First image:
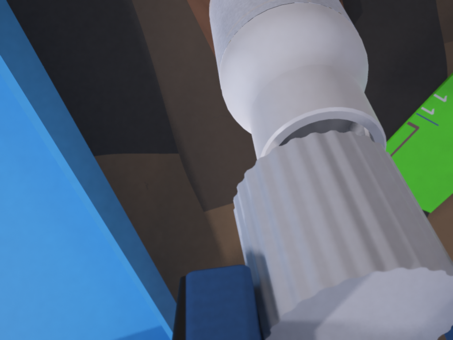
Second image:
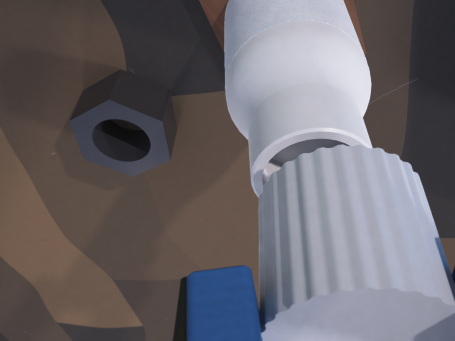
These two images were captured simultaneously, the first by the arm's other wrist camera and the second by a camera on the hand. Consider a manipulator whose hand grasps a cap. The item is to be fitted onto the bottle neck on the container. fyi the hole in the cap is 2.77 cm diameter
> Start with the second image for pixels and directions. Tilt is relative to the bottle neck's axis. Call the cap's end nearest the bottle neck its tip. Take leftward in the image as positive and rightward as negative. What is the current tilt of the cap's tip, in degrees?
-3°
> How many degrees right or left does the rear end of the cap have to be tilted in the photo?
3° right.
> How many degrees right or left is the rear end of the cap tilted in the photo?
3° left.
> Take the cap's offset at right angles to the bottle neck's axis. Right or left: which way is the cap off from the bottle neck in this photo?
It's off to the right.
